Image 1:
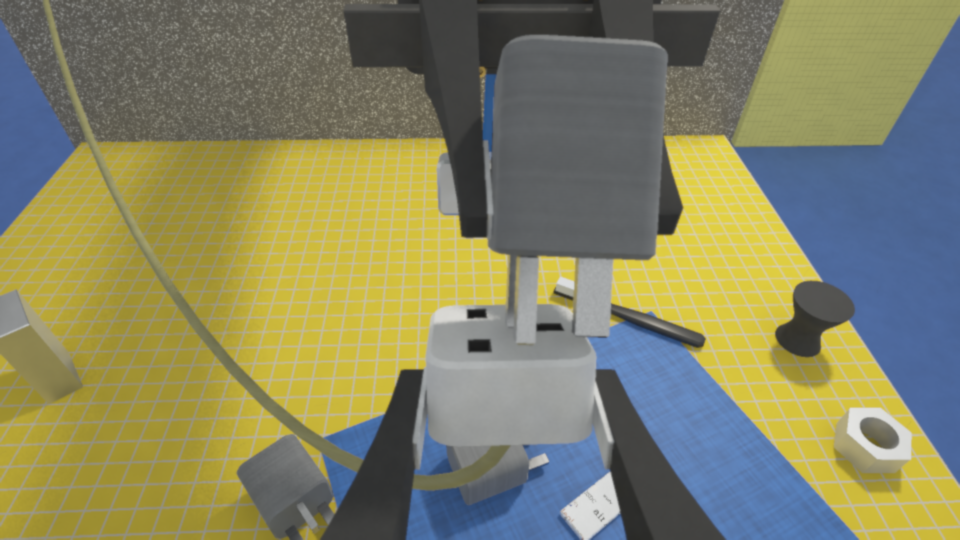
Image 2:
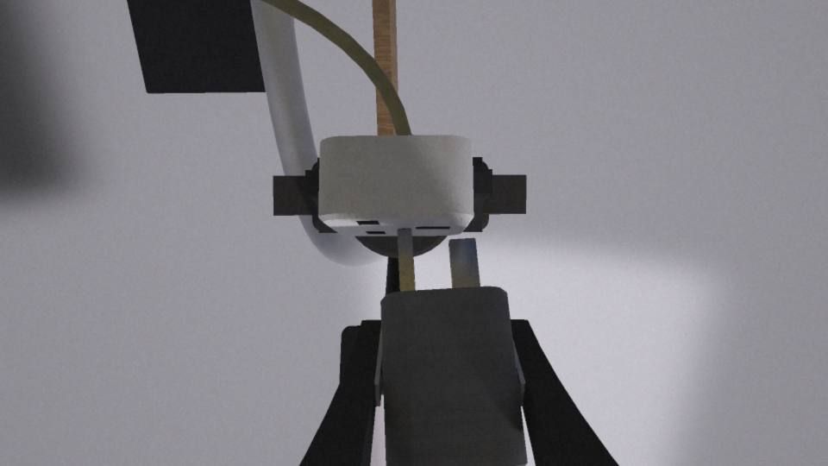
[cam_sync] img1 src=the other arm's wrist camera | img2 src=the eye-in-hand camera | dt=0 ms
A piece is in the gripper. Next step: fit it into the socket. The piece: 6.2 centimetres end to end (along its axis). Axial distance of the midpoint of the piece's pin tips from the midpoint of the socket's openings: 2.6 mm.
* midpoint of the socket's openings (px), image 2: (406, 228)
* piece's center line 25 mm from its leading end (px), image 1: (563, 228)
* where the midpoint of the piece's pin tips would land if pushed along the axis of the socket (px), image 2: (437, 232)
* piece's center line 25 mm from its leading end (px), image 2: (443, 323)
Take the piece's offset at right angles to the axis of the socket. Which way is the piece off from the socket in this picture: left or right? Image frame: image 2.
right
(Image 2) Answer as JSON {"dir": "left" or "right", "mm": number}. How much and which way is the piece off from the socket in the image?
{"dir": "right", "mm": 9.1}
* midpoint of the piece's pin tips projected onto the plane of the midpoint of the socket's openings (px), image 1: (558, 345)
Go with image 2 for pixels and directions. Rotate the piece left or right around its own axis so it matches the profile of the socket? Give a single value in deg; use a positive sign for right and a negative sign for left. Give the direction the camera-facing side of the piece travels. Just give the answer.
0
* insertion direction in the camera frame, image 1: [0.01, 0.96, 0.27]
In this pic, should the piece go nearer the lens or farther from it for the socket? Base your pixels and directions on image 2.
Nearer
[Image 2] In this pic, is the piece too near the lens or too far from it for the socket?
Too far
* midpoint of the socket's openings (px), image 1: (514, 327)
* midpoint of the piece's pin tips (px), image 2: (437, 241)
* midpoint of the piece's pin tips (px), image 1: (558, 335)
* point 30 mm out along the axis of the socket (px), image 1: (516, 211)
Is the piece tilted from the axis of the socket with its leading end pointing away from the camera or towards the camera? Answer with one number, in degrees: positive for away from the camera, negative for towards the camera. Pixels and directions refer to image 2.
+12
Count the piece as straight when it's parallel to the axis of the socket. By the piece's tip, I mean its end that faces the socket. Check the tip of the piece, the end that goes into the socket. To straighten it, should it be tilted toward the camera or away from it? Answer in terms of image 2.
Toward the camera
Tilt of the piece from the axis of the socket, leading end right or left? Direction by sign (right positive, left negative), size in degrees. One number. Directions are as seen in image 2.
-3
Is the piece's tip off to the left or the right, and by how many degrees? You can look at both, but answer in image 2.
The left, 3°
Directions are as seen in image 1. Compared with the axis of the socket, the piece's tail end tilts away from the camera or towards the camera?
away
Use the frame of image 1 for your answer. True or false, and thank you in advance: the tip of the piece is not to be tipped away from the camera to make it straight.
False
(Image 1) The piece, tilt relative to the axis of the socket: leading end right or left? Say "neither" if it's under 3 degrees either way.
neither
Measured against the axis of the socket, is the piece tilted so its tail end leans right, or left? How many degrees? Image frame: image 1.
1 degree right
